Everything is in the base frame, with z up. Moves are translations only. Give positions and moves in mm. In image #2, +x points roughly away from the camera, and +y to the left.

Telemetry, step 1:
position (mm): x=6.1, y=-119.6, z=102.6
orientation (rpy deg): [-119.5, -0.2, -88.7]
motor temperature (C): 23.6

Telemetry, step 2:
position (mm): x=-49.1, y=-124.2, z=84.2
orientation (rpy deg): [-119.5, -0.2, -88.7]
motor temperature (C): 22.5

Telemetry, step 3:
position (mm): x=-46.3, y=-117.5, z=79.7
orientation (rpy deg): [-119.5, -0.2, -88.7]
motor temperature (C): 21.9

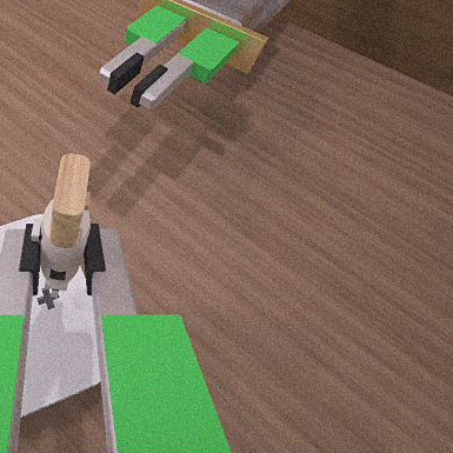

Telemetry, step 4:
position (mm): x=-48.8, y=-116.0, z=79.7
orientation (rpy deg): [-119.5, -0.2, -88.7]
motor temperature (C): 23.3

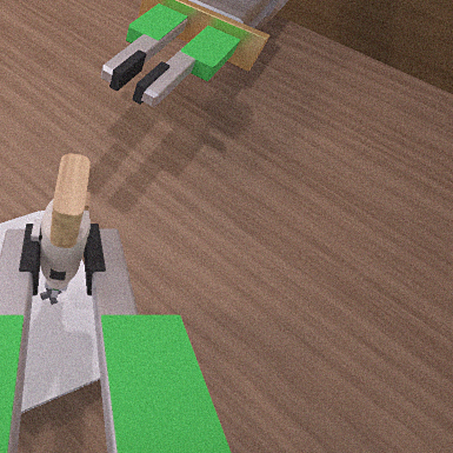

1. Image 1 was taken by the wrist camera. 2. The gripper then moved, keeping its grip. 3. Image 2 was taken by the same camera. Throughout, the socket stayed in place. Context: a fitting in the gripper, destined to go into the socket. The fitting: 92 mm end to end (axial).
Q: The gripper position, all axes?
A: x=-48.8, y=-116.0, z=79.7
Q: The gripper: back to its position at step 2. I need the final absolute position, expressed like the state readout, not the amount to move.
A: x=-49.1, y=-124.2, z=84.2
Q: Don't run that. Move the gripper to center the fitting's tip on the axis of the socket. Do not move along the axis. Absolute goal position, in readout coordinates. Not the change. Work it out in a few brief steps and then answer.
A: Now at x=-48.8, y=-116.0, z=79.7
Move by x=0.3, y=2.6, z=0.0
x: -48.8 + 0.3 = -48.5
y: -116.0 + 2.6 = -113.4
z: 79.7 + 0.0 = 79.7
So: x=-48.5, y=-113.4, z=79.7
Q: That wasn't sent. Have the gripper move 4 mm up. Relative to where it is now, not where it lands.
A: x=0.0, y=0.0, z=4.0
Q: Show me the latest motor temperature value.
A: 23.3 C
